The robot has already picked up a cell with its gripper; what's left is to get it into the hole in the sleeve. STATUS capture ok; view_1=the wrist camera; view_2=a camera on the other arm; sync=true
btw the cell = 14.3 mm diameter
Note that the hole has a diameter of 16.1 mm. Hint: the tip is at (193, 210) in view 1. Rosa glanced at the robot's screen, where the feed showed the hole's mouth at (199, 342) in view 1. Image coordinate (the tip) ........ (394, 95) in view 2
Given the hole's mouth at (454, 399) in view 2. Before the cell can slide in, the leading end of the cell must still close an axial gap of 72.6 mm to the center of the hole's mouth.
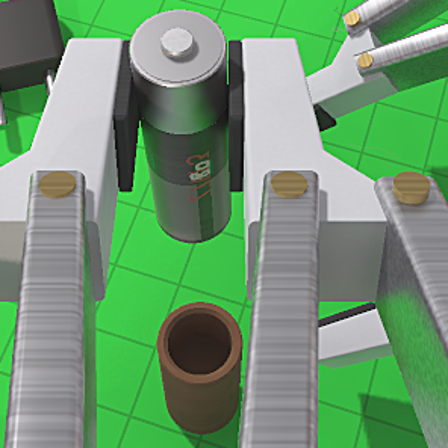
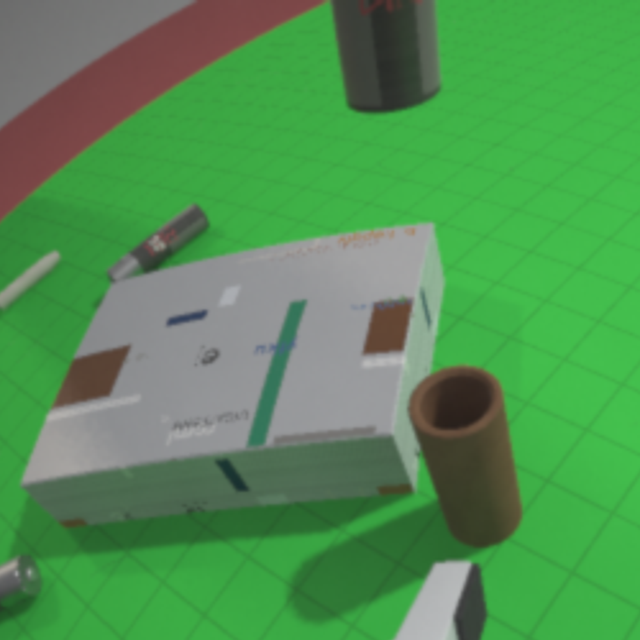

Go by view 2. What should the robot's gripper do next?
Tilt the cell's top 3° to the left, pivoting on its tip. Move the cell 1 mm to the left. Then push it straight in.
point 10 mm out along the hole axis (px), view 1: (199, 328)
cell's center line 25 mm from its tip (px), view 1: (186, 138)
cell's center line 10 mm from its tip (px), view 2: (387, 37)
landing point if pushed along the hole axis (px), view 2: (458, 399)
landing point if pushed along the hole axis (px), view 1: (199, 338)
